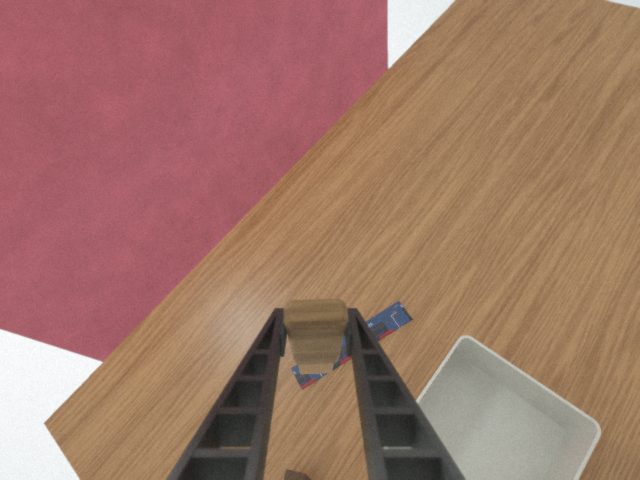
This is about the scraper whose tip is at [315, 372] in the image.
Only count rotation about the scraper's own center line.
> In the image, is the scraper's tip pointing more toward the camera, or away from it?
away

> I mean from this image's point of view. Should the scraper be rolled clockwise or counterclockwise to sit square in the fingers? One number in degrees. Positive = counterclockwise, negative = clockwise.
-2
